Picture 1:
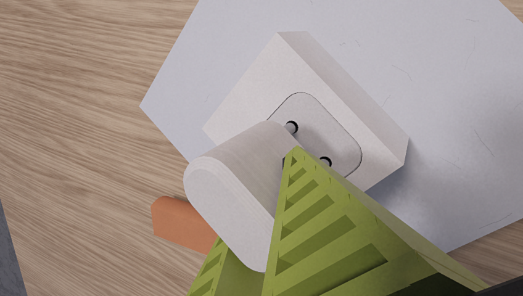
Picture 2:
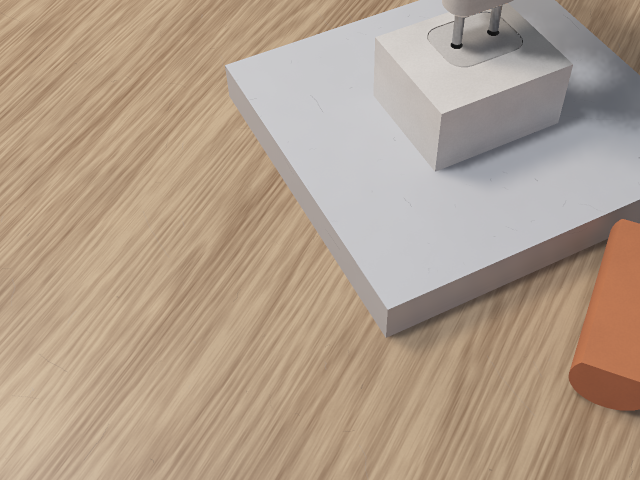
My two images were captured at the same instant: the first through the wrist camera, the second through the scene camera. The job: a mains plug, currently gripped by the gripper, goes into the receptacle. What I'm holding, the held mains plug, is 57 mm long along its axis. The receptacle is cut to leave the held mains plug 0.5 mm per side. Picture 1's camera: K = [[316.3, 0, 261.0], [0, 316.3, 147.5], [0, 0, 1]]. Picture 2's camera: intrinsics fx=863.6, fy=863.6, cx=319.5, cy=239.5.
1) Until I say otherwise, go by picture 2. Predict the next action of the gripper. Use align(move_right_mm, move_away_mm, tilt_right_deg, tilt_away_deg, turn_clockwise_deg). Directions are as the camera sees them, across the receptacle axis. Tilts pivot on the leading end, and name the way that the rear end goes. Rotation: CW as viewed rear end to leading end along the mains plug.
align(0.1, -0.1, 0, 0, 0)
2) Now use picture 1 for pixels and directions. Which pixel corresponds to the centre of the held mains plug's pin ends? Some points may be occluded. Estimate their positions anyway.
(307, 145)
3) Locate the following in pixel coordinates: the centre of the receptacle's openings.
(308, 144)
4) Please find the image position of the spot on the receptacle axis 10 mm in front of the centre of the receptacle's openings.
(299, 153)
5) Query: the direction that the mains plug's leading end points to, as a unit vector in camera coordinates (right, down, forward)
[0.44, -0.32, 0.84]
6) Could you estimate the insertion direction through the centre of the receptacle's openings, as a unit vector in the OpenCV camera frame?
[0.45, -0.32, 0.84]
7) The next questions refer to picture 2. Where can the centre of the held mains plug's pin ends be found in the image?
(475, 36)
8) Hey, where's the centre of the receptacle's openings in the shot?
(474, 38)
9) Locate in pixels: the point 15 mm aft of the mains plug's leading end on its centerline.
(479, 7)
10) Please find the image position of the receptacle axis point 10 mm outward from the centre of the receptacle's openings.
(477, 19)
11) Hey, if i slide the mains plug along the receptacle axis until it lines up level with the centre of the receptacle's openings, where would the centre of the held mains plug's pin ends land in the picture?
(474, 38)
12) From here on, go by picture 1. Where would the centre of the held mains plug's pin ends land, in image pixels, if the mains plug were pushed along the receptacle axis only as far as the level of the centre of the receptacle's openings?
(308, 144)
